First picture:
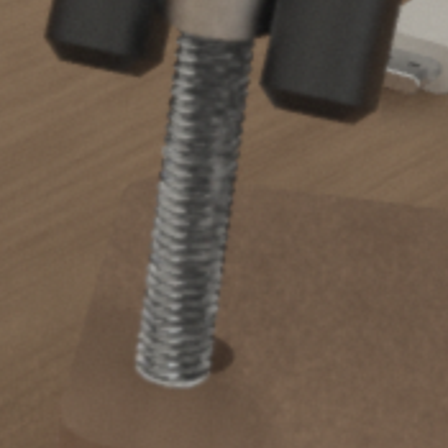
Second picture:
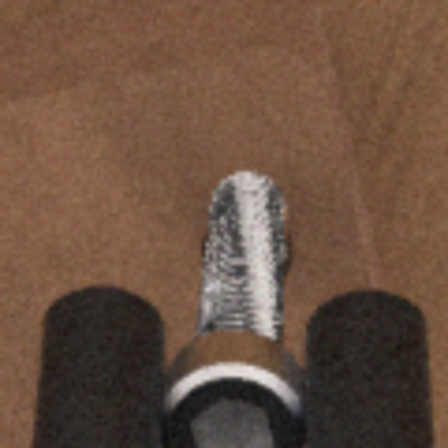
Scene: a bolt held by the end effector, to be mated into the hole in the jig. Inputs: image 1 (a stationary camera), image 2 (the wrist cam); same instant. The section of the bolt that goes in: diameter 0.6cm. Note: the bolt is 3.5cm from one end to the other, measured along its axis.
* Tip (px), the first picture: [171, 371]
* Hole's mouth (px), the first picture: [189, 352]
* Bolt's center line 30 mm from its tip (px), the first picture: [219, 19]
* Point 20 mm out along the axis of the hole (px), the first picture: [214, 127]
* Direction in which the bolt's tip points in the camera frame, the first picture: [-0.09, 0.88, 0.46]
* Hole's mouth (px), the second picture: [247, 253]
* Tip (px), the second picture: [248, 205]
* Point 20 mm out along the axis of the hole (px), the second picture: [243, 366]
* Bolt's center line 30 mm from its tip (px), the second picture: [235, 391]
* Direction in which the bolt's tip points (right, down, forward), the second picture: [0.04, -0.51, 0.86]
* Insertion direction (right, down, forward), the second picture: [0.02, -0.49, 0.87]
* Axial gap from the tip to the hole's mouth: 0.2 mm
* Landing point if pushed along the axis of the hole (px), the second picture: [248, 204]
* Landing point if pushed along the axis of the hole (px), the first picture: [171, 374]

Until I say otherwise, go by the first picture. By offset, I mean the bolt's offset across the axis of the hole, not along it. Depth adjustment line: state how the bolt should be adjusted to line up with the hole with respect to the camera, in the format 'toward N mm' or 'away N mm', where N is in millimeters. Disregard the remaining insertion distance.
away 4.0 mm

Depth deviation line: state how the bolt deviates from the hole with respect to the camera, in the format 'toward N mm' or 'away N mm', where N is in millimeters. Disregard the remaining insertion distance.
toward 4.0 mm

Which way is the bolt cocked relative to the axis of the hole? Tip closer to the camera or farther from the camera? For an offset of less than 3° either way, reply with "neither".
neither

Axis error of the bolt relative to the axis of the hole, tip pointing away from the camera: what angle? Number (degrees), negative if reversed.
-1
